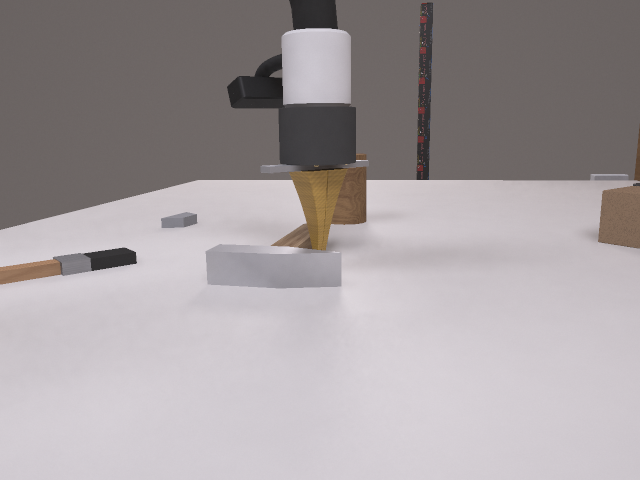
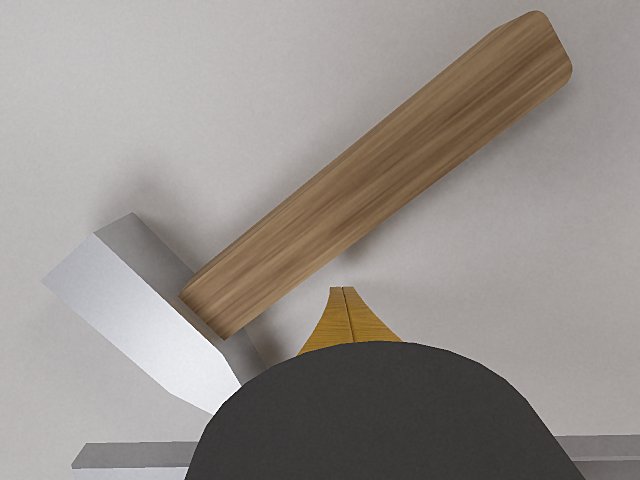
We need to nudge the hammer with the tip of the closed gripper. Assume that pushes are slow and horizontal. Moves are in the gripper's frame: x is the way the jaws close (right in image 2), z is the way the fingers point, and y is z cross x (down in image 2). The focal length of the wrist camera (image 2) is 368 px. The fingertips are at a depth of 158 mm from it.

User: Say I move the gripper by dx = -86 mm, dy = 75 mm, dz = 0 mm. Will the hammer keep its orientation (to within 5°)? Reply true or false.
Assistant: false

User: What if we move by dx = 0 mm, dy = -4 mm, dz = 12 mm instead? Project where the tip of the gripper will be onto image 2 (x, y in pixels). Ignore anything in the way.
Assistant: [339, 272]

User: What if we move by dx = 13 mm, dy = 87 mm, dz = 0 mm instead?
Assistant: [366, 446]
